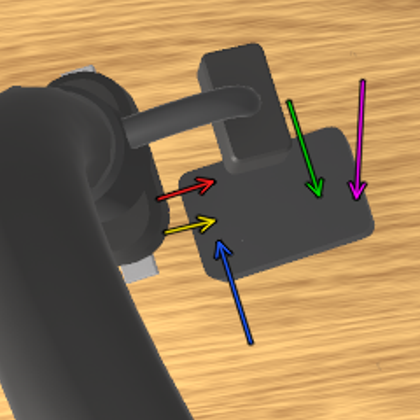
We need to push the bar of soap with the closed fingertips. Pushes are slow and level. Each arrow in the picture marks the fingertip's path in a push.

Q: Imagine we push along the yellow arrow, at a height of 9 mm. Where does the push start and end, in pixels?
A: From [165, 232] to [213, 221]

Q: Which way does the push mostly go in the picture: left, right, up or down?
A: right

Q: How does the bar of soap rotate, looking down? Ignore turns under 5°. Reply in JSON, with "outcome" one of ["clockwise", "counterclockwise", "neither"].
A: {"outcome": "neither"}
